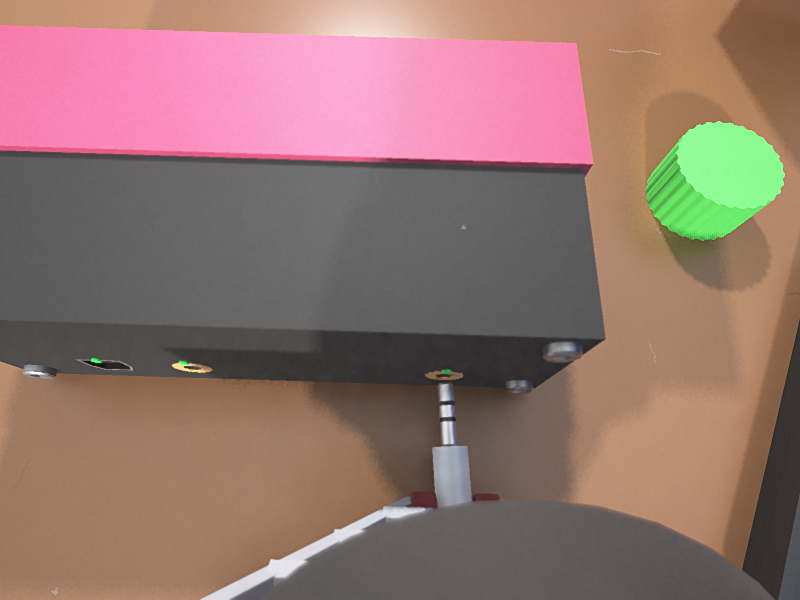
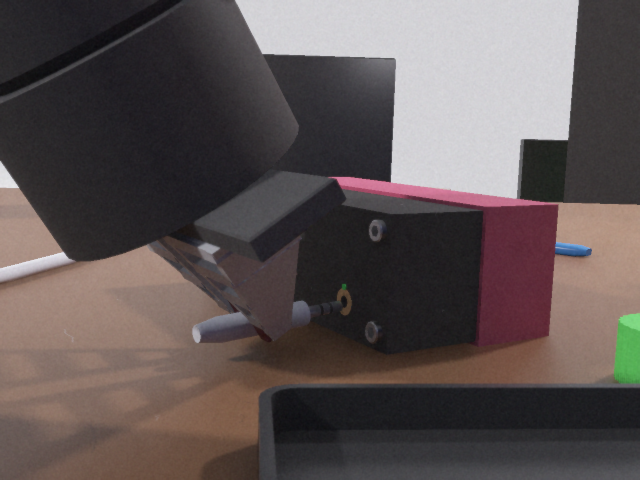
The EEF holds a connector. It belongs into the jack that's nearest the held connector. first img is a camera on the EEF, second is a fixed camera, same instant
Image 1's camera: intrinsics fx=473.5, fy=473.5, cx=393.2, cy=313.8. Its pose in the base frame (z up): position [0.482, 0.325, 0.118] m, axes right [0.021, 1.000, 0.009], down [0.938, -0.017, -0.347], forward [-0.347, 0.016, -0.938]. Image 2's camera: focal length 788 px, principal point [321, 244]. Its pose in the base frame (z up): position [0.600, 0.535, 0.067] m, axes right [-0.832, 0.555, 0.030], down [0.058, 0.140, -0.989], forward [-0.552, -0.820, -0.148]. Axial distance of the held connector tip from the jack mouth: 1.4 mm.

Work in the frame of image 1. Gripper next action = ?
Tilt the connector's tail end 4 degrees to the left and 4 degrees nearer to the camera, pivoting on its tip. Move the connector 1 mm nearer to the camera. Then guide it straight in.

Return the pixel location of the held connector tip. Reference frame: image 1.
[445, 383]

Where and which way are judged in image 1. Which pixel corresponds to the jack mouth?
[444, 375]

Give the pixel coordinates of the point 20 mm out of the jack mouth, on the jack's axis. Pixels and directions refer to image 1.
[444, 468]

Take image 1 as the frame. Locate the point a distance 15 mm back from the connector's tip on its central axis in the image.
[450, 451]

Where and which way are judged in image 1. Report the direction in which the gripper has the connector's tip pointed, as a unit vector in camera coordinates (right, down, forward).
[-0.04, -0.95, 0.30]

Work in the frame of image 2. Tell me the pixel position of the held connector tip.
[340, 305]

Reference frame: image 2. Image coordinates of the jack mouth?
[344, 301]

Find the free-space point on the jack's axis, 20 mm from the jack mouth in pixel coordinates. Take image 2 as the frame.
[288, 307]

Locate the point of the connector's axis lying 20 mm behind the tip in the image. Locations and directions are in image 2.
[286, 316]

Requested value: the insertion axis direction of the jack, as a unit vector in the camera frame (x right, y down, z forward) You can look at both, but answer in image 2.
[0.86, -0.05, 0.51]

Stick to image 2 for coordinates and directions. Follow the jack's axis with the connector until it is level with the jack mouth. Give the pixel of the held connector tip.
[344, 305]

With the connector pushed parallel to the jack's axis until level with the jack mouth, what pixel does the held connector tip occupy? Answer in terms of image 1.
[445, 376]
